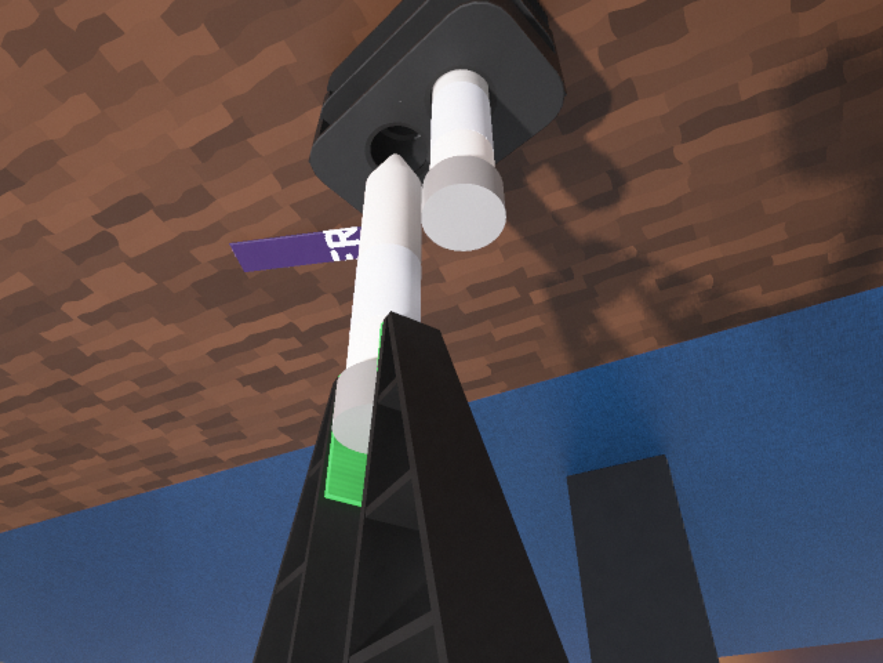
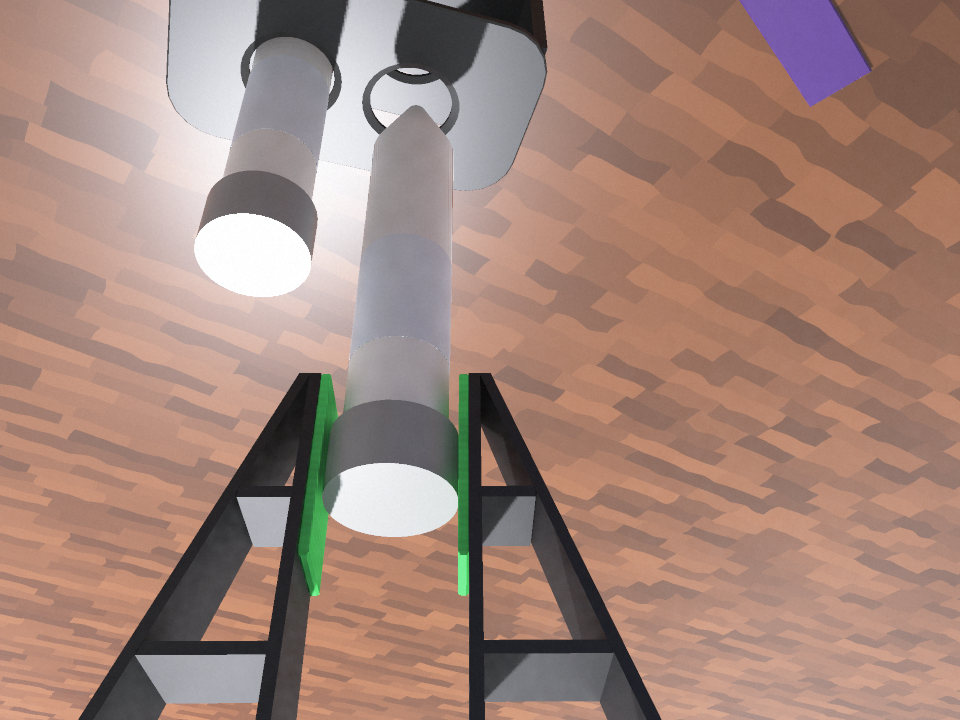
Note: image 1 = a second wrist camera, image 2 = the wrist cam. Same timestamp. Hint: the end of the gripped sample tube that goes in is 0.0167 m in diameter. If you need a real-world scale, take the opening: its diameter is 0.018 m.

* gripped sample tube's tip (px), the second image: [416, 113]
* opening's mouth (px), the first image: [398, 153]
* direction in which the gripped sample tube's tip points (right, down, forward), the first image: [-0.01, -0.75, 0.66]
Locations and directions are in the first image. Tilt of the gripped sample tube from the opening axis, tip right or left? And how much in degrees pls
left, 1°
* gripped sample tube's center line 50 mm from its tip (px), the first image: [389, 270]
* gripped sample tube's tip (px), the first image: [395, 159]
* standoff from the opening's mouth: 2.3 mm
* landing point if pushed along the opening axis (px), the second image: [416, 107]
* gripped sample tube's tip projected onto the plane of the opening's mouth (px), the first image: [396, 155]
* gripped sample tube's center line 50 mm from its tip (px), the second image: [405, 272]
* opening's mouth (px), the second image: [410, 106]
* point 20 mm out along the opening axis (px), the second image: [407, 163]
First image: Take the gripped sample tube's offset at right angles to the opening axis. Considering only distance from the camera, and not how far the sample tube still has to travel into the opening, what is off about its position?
It is too far from the camera
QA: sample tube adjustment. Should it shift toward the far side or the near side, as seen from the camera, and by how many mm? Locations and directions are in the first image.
Near side, 1.0 mm
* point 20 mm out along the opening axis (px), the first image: [395, 191]
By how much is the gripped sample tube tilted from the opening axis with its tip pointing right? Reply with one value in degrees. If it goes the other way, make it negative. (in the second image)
0
